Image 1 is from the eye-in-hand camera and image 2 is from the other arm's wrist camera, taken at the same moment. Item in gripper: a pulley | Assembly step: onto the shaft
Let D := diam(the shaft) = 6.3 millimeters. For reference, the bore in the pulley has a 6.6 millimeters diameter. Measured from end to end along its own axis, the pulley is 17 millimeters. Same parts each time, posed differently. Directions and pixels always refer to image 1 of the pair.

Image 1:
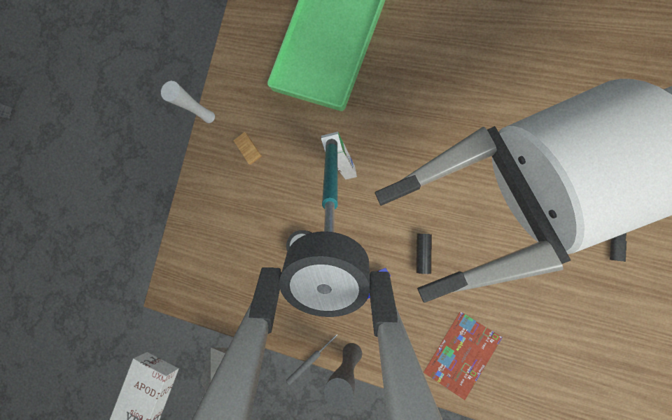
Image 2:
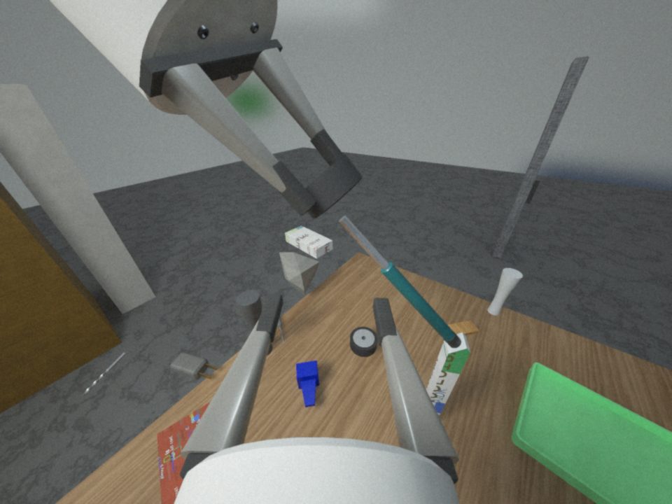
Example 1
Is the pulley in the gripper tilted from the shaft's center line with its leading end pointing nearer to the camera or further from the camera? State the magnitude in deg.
0°
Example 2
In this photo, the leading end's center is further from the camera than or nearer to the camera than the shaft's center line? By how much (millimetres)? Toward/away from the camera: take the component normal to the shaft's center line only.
Nearer, 9 mm
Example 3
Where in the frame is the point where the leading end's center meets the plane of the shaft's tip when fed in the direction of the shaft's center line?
[328, 244]
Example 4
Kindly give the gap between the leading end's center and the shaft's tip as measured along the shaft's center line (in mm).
13 mm

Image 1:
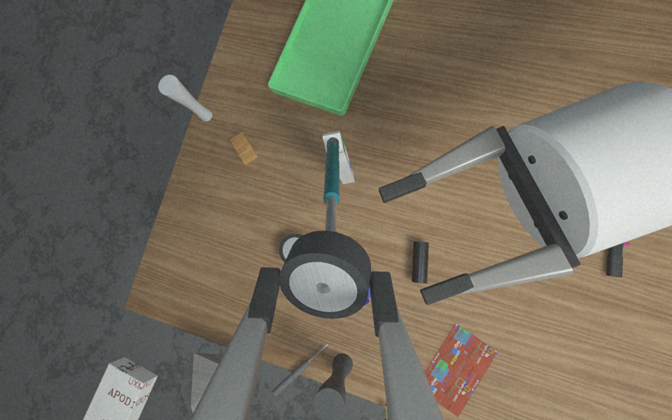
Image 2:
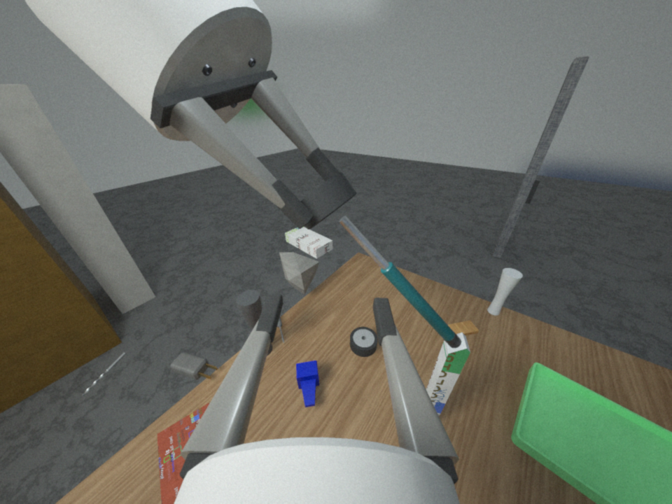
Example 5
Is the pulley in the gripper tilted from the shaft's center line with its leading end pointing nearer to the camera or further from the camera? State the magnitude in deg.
0°
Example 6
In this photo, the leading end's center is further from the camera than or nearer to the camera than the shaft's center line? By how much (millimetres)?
Further, 2 mm
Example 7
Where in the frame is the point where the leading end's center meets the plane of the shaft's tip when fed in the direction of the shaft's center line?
[330, 252]
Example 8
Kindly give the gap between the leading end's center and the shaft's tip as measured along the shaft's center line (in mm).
7 mm

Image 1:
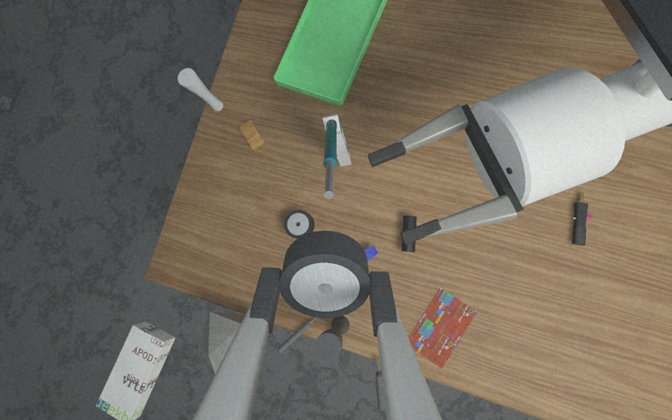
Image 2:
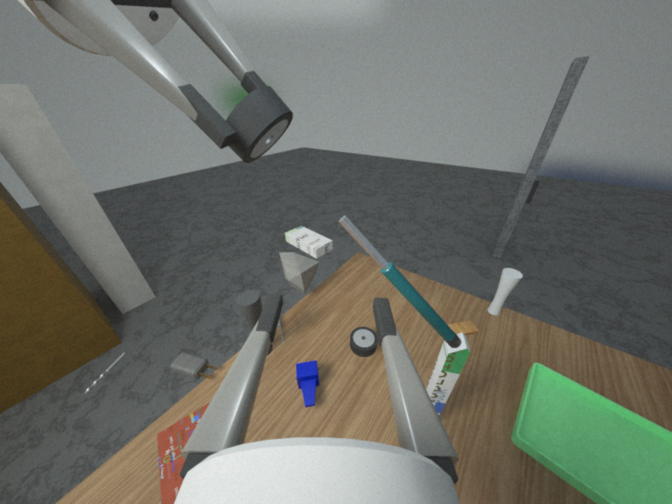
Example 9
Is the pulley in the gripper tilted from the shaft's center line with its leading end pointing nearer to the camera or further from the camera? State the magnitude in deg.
0°
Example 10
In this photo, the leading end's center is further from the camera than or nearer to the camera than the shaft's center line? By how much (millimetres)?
0 mm
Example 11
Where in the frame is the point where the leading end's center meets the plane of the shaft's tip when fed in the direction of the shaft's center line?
[328, 195]
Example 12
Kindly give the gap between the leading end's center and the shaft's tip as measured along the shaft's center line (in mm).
65 mm

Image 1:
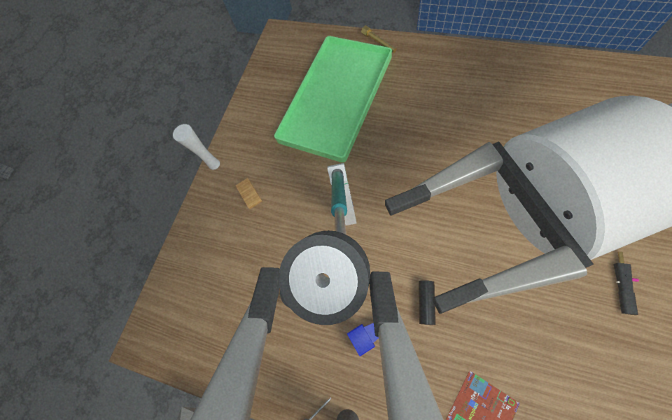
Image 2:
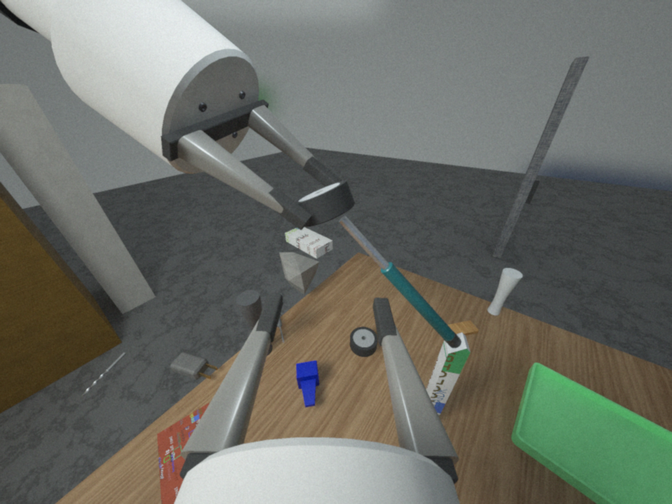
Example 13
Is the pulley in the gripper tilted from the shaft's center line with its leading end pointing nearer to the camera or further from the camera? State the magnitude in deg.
Further, 17°
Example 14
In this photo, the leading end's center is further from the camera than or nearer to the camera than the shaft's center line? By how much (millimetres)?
Further, 10 mm
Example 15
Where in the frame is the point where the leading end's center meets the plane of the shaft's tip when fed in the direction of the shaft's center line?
[329, 264]
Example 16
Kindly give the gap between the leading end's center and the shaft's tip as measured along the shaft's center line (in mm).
7 mm
